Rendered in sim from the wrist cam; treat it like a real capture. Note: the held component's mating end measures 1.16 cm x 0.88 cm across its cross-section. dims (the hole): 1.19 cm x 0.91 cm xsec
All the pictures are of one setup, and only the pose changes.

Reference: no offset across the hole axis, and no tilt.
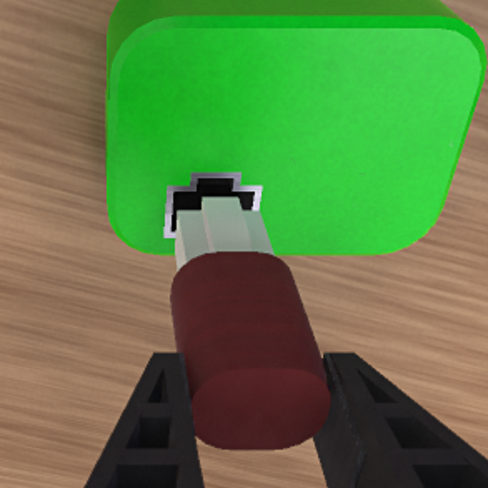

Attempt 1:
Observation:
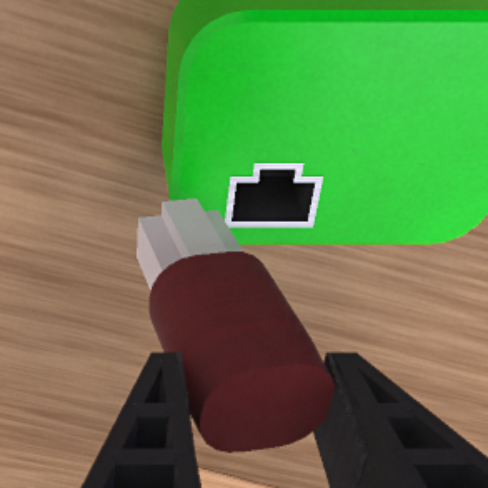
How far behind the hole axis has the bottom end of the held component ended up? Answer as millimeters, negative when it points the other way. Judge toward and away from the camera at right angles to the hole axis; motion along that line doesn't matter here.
-5

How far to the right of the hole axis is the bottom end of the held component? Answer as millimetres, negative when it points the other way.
-15

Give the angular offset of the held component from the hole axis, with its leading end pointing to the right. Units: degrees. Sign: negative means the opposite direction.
-10
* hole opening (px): (272, 202)
